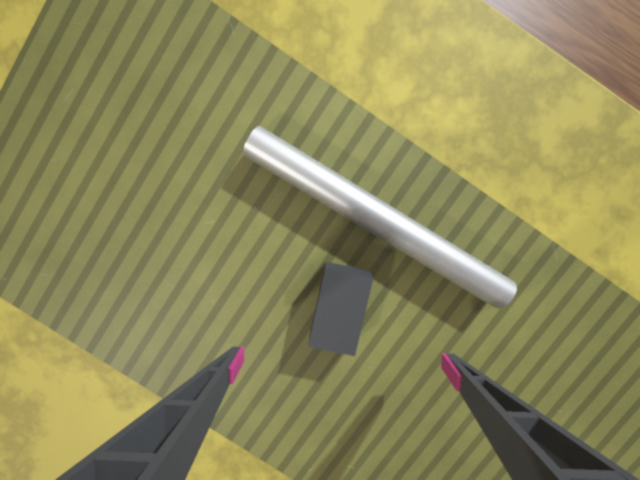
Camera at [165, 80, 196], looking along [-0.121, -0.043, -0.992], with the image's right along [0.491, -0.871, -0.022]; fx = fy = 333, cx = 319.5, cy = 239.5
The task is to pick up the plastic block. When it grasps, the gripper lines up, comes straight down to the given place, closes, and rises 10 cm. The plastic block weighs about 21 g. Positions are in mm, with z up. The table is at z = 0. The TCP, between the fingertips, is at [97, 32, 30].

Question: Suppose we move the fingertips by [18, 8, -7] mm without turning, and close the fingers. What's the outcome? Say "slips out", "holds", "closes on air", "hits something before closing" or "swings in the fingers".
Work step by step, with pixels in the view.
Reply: Open fingertips: [250, 313] and [442, 319]
Their height above the table: 24 mm
Way in: clear.
Between the pads: nothing. They close 5 mm short of it.
Answer: closes on air
